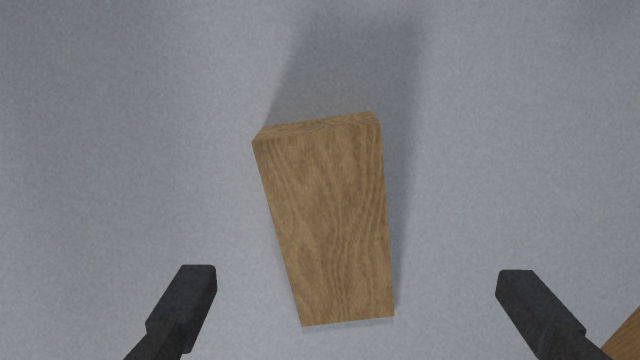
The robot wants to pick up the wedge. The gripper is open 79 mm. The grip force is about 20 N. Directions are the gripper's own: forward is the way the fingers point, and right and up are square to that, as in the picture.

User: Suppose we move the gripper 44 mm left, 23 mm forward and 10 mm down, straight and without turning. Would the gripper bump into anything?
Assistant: No

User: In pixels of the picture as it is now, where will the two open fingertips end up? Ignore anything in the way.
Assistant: (110, 264) and (338, 267)

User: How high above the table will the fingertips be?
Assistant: 28 mm

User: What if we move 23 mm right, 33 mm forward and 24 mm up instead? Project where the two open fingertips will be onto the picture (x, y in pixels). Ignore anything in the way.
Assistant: (302, 164) and (533, 168)
